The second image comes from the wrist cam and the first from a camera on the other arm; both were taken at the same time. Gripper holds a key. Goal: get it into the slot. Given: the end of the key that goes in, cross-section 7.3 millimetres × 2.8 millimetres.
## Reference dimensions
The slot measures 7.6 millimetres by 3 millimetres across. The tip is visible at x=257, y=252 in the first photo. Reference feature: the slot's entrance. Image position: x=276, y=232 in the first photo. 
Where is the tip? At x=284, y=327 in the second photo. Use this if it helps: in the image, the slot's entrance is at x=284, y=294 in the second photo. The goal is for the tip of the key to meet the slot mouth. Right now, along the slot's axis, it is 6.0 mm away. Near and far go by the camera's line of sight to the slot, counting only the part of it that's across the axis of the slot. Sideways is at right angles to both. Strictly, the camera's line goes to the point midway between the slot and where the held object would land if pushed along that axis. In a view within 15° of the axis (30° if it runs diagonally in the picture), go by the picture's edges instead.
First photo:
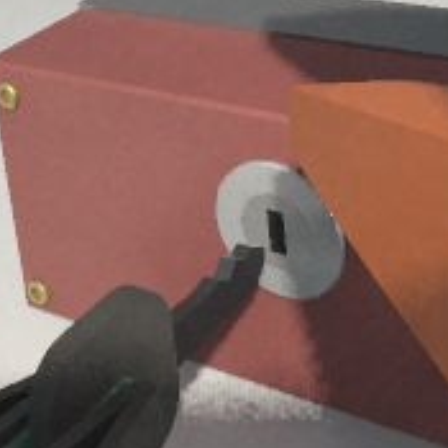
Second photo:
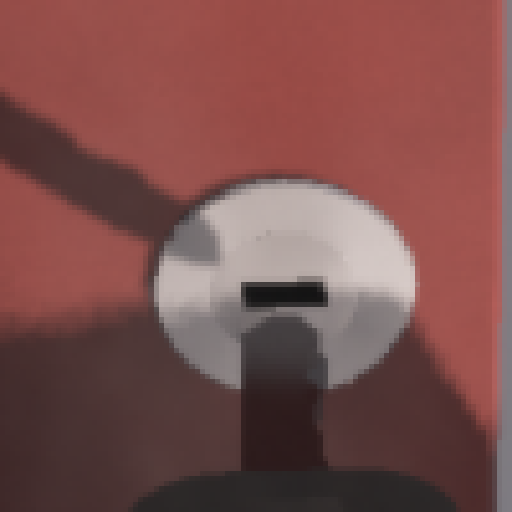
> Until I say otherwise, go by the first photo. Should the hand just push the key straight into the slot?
Yes. It's lined up and straight, so slide it straight in.
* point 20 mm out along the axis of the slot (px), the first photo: x=206, y=302
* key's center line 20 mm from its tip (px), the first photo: x=182, y=326
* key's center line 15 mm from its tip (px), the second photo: x=288, y=422
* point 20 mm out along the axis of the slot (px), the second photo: x=288, y=415
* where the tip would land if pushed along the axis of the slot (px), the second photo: x=283, y=294
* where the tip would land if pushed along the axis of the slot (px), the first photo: x=276, y=232
